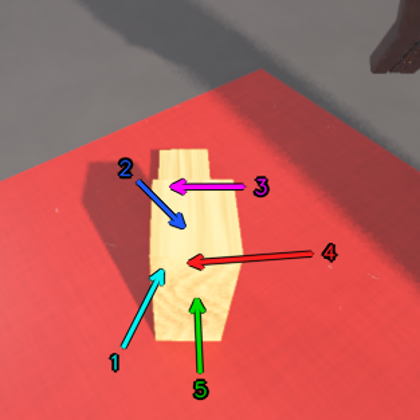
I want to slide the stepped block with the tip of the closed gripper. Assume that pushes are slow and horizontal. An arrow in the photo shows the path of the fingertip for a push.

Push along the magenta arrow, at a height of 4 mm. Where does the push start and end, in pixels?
From (242, 186) to (172, 186)

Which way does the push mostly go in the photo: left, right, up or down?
left

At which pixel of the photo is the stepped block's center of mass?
(188, 248)

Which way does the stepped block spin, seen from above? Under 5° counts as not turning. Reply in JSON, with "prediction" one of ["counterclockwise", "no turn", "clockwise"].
{"prediction": "counterclockwise"}
